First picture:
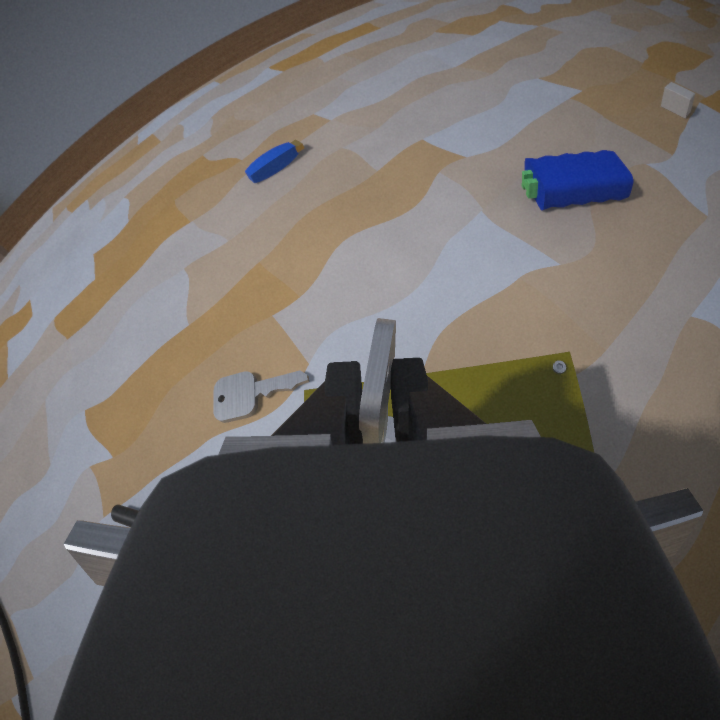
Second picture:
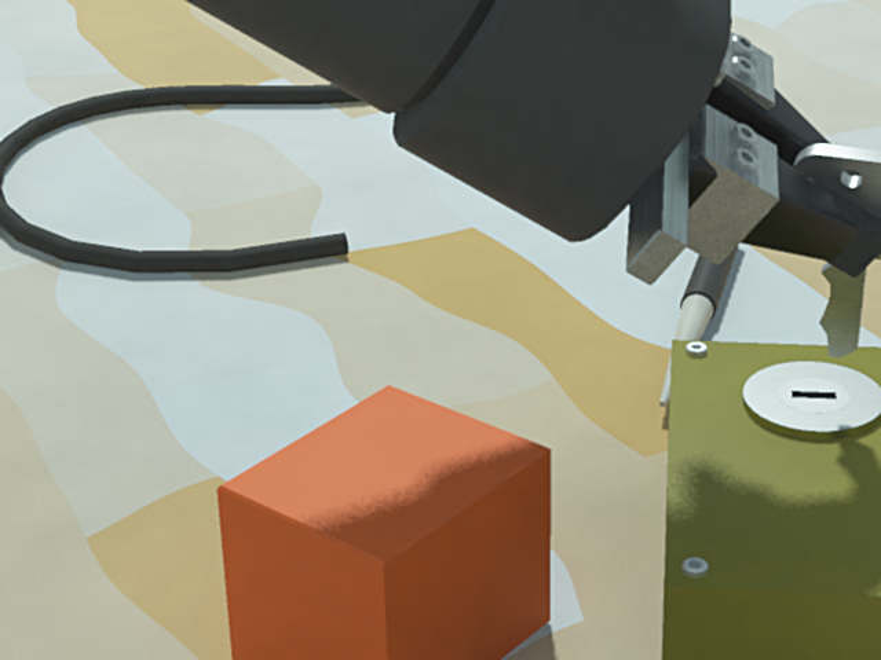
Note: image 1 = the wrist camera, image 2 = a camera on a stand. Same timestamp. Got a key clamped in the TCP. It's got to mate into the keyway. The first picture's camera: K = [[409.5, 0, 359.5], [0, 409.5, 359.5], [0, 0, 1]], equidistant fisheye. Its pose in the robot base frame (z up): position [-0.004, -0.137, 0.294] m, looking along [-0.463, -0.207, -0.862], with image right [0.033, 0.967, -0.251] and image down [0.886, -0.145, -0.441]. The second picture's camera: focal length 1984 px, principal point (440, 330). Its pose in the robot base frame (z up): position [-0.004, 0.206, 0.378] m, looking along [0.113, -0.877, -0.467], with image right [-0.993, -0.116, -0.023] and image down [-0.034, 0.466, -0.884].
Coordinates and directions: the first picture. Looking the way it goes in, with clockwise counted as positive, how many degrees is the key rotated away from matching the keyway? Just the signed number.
+12
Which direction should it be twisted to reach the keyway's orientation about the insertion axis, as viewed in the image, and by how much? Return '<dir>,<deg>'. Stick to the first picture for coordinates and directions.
counterclockwise,12
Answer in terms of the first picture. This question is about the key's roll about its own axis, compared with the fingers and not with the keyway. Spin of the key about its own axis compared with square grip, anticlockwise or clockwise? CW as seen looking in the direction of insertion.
Clockwise
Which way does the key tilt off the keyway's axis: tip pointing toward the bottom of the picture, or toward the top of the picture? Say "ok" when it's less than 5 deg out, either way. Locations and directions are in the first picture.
ok
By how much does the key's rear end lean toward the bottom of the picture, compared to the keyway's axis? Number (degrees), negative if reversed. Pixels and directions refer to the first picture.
0
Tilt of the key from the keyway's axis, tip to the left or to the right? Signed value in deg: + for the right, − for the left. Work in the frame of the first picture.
-11
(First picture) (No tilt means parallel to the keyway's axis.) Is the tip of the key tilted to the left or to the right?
The tip is tilted to the left.
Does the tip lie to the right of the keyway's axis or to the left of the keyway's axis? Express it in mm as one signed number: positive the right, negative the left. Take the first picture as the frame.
3.5
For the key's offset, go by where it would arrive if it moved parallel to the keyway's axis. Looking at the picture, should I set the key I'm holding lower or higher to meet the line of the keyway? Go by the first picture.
lower
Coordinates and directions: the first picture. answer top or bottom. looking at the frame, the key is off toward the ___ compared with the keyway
top
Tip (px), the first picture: (381, 437)
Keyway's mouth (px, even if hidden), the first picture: (378, 459)
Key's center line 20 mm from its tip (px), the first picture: (380, 414)
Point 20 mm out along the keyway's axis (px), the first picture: (363, 443)
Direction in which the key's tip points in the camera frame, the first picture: [0.06, 0.46, 0.89]
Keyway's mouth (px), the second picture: (813, 395)
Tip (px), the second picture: (835, 353)
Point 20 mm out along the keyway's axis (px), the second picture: (820, 310)
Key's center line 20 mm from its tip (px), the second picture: (842, 276)
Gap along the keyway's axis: 12.1 mm
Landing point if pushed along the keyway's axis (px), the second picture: (831, 404)
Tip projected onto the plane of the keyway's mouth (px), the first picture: (388, 447)
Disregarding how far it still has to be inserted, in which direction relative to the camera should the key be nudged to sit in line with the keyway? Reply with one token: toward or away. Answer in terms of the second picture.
away
